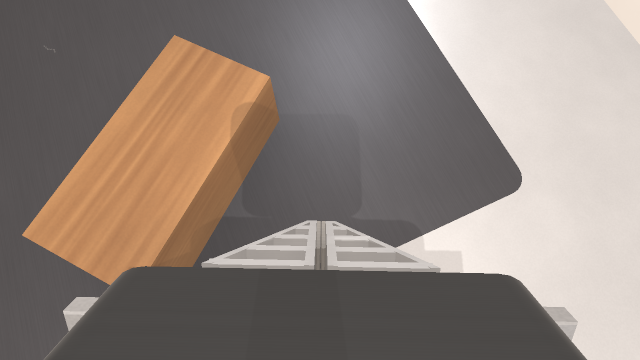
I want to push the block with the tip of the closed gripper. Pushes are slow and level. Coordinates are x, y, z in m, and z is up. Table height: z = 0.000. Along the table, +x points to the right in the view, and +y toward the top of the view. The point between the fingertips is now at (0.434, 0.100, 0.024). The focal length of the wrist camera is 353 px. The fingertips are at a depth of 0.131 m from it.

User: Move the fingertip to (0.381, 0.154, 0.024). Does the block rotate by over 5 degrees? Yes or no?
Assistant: Yes
